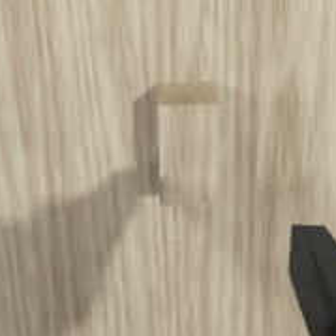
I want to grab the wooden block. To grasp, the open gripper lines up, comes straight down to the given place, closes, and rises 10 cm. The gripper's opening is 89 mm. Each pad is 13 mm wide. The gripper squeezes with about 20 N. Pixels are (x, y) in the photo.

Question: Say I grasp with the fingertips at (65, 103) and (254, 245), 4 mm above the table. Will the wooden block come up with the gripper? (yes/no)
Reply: no
